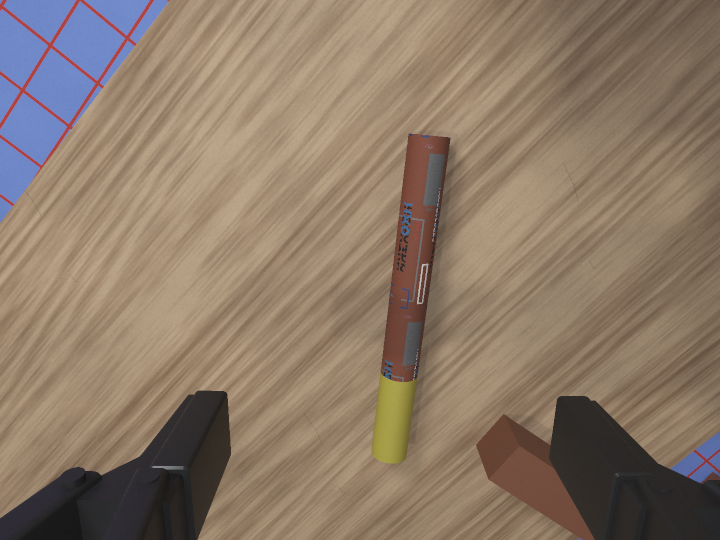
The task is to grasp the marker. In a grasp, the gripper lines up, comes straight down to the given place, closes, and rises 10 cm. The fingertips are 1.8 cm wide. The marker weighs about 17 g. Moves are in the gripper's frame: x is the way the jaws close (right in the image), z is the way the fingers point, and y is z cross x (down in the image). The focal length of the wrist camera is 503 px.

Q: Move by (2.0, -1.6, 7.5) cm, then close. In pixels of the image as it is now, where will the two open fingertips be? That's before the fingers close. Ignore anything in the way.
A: (320, 288) and (537, 291)

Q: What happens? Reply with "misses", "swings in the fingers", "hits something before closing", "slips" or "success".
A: success
